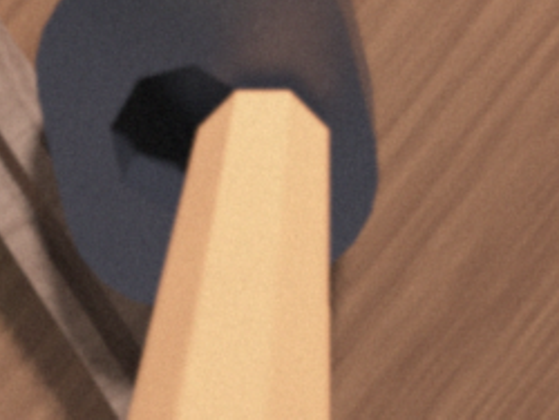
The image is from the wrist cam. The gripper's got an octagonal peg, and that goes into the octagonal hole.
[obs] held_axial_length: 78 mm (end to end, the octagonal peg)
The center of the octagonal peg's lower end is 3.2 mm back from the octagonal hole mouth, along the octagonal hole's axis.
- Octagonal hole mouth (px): (182,139)
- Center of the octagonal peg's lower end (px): (263,154)
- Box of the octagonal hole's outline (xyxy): [111, 66, 253, 212]
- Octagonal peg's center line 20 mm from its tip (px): (251,261)
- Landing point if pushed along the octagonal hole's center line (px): (265,142)
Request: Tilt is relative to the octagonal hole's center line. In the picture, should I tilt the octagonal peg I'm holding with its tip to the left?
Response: No
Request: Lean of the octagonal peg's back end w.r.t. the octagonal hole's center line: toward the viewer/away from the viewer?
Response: Away
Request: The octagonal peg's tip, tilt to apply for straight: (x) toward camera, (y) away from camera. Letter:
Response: y
